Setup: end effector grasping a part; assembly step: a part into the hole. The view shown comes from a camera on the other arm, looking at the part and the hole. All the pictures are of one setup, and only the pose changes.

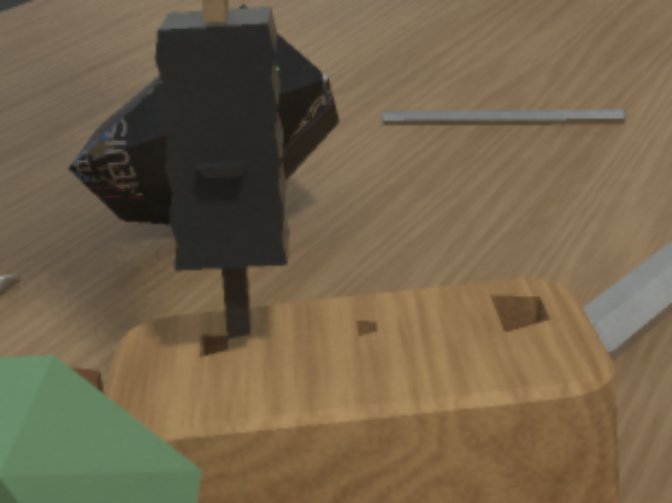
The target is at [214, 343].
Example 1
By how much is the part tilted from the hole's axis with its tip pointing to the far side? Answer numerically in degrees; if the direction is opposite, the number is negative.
-2

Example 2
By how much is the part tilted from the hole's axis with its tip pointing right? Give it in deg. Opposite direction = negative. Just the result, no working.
-3

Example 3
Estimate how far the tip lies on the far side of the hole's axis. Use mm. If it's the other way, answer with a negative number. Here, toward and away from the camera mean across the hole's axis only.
-2
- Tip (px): [240, 330]
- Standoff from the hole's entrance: 2 mm

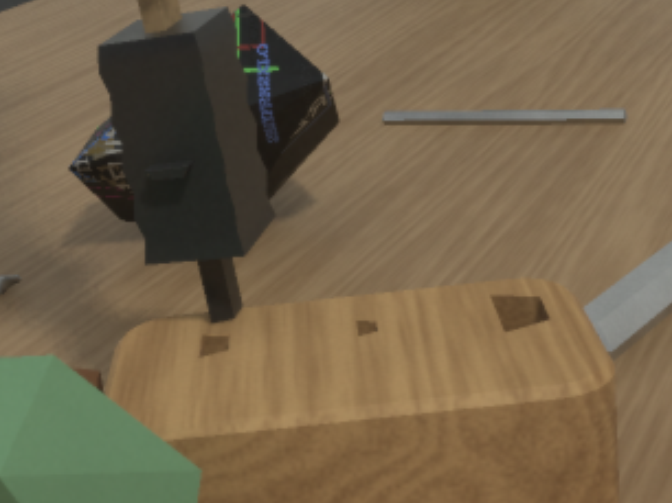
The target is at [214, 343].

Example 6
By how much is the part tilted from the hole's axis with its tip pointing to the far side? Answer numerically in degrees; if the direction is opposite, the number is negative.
0

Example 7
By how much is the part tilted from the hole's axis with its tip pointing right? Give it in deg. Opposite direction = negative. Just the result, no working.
5

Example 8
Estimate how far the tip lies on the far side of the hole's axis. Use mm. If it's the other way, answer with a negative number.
9
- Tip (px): [228, 313]
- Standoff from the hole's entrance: 0 mm

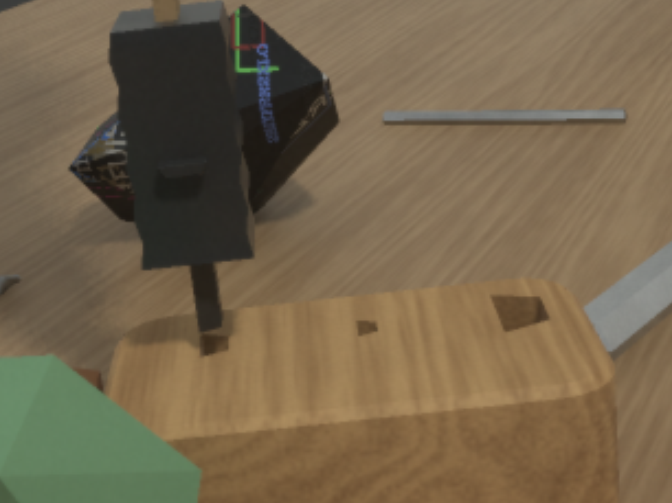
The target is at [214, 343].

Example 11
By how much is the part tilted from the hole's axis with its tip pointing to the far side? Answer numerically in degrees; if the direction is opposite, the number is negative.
0

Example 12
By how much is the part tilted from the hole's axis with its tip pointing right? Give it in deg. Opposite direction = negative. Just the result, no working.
0

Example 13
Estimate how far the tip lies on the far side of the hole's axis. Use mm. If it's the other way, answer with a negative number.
0
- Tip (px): [211, 322]
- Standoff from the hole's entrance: 3 mm

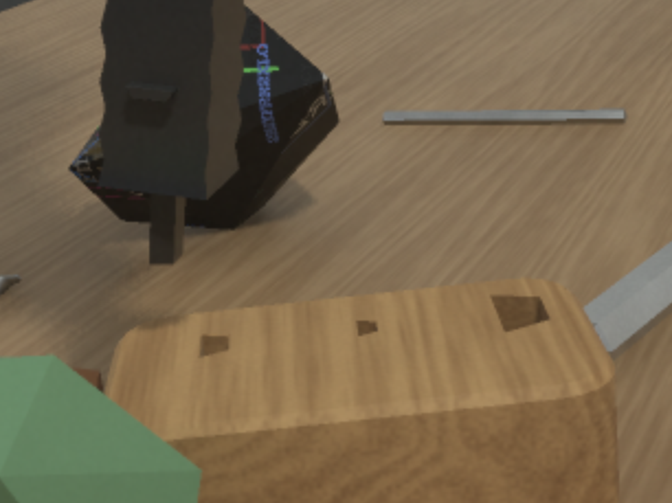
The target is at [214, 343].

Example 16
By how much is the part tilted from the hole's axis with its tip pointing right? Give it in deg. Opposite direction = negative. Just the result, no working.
-10

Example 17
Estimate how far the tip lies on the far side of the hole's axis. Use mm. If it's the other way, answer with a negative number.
2
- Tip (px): [167, 258]
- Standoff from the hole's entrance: 12 mm

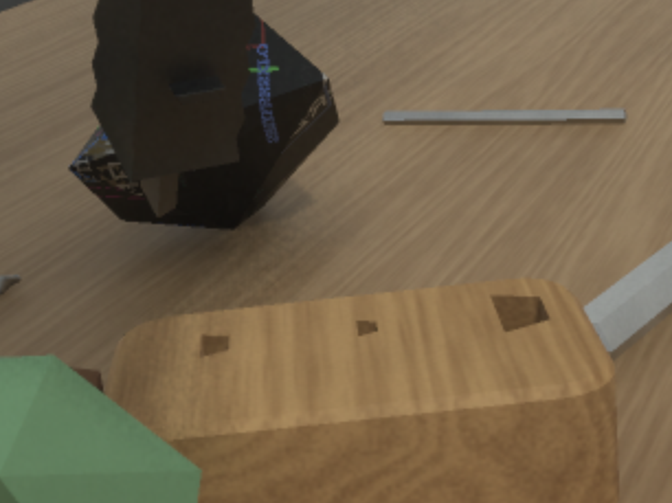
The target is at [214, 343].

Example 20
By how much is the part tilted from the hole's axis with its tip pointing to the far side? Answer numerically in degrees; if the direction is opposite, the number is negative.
25

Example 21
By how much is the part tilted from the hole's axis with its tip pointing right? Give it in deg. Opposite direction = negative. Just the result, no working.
-10

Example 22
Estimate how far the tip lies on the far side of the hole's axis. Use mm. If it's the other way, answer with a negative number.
2
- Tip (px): [159, 199]
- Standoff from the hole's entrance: 20 mm

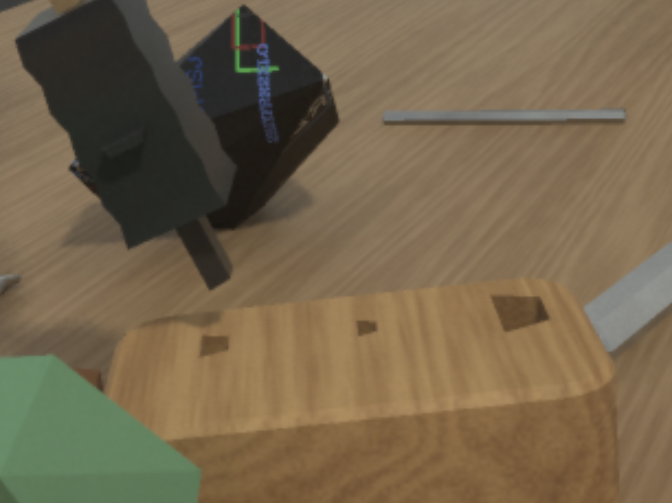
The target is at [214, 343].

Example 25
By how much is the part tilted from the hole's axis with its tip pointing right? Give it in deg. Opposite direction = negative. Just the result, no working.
20

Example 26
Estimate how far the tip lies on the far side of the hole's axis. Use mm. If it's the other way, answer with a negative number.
4
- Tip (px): [222, 277]
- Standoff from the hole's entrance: 8 mm

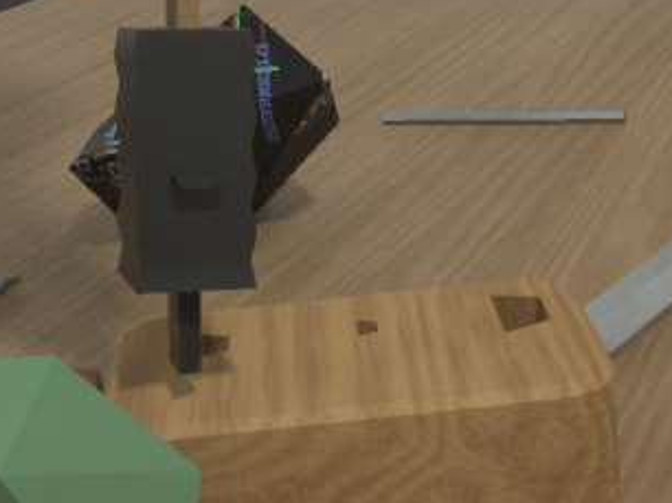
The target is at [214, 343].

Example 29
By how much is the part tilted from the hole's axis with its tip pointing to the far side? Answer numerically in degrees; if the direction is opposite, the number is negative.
-9

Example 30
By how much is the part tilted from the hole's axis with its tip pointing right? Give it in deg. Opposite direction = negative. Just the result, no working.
-8

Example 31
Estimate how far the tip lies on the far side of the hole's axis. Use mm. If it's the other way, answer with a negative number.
-16
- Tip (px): [185, 368]
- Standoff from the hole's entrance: 4 mm

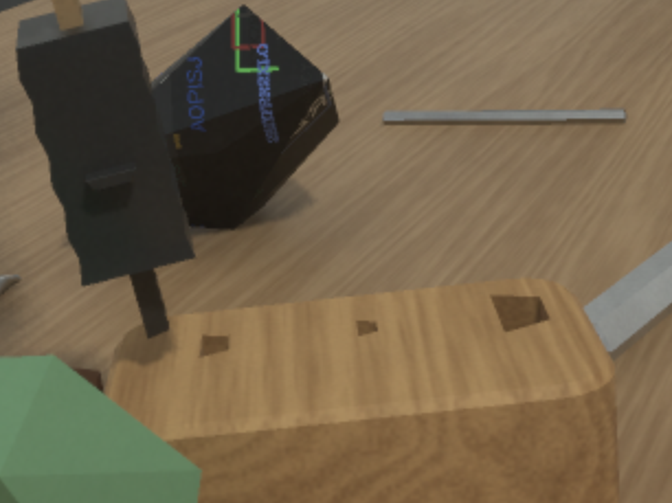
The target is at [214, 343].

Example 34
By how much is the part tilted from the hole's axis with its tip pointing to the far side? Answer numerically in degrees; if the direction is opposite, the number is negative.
3

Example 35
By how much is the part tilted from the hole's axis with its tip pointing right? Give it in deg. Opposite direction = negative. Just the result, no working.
6

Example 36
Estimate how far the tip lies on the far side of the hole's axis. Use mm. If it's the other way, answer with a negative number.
-4
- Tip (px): [157, 325]
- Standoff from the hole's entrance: 6 mm
